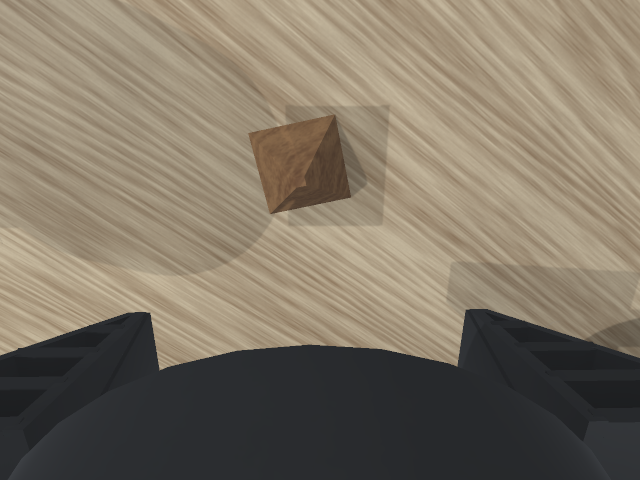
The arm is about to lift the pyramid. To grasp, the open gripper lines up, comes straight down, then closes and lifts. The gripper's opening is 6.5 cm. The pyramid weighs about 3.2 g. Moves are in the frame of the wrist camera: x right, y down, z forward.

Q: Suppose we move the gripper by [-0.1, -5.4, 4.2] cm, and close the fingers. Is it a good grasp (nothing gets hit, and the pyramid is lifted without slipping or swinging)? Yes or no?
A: No

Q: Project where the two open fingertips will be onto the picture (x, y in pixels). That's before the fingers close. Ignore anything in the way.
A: [199, 131] and [417, 131]

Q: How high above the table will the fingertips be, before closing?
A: 1.2 cm
